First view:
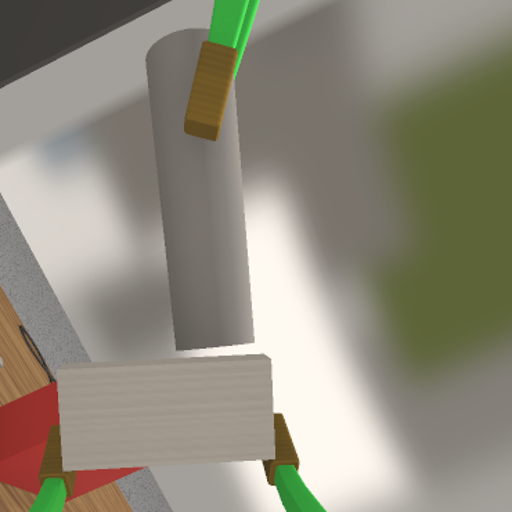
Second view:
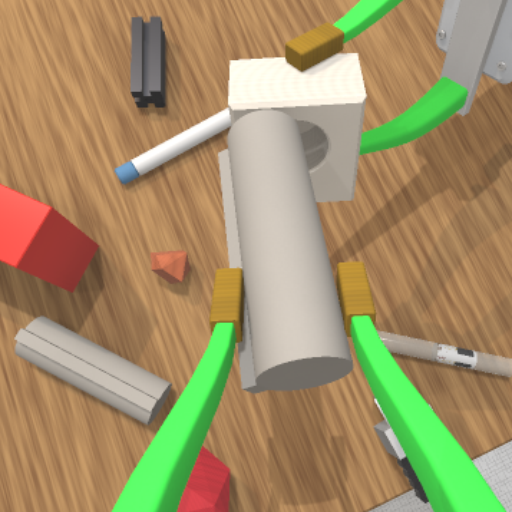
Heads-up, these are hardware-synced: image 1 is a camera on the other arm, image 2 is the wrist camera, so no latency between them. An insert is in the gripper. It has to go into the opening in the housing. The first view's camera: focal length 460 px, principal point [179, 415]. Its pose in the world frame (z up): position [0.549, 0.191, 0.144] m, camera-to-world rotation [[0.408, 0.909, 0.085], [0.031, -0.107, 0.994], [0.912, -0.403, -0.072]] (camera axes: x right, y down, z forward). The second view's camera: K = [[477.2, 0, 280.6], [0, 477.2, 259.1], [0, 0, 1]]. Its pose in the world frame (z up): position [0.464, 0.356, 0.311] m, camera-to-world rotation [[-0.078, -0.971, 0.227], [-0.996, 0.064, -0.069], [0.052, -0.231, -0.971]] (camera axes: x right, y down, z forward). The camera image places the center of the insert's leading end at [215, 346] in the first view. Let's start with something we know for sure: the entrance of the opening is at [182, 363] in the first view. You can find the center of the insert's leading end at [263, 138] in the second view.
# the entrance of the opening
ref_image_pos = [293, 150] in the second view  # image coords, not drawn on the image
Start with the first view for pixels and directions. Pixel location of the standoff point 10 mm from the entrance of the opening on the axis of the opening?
[180, 331]
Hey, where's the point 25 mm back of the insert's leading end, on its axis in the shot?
[208, 270]
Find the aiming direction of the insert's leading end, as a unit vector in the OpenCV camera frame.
[0.10, 0.98, 0.16]
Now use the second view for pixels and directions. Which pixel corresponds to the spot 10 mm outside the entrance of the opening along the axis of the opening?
[295, 168]
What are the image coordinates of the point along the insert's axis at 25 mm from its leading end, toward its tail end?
[273, 192]
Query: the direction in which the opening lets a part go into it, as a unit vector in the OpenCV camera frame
[-0.03, -0.83, 0.56]
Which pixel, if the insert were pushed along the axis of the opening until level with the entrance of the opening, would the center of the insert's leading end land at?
[263, 127]
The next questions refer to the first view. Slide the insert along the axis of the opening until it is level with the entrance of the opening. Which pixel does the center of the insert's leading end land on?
[215, 364]
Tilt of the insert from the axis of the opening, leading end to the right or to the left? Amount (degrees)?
3° right
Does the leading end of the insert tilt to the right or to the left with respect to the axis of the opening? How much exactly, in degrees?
3° right
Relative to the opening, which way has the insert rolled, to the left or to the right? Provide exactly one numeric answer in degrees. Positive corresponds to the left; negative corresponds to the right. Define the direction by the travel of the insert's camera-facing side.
-25
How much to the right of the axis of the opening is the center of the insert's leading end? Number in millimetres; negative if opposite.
+11
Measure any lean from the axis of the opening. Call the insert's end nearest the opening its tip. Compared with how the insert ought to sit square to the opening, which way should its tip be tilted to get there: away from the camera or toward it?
Toward it
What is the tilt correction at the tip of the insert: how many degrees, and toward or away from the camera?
6° toward the camera
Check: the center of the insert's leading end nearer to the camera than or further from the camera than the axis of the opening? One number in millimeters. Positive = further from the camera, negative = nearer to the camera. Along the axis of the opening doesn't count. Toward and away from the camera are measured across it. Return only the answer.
+12
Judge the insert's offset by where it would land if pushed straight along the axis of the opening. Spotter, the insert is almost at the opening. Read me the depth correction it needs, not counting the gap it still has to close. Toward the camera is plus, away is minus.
+12 mm
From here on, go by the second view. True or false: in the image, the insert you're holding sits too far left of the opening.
True
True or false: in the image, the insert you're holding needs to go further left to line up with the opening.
False
